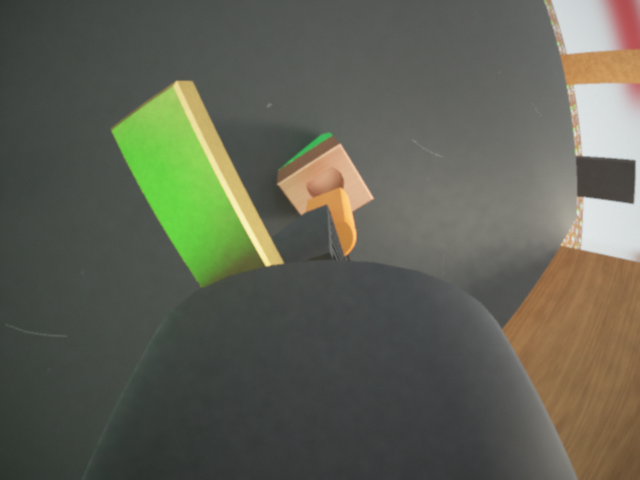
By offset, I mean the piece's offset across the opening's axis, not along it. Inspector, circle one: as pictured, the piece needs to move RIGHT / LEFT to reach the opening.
Right
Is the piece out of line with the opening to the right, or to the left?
left
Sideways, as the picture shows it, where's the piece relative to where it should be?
Too far left
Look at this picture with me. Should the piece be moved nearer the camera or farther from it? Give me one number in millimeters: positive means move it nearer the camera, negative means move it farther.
-2.7 mm
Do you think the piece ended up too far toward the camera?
Yes
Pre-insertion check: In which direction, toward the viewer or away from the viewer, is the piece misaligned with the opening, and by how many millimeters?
Toward the viewer, 2.7 mm
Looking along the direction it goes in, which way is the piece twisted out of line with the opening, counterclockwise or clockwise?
It's twisted 10° clockwise out of line.
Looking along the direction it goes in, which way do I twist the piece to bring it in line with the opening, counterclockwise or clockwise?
Twist it 10° counterclockwise.
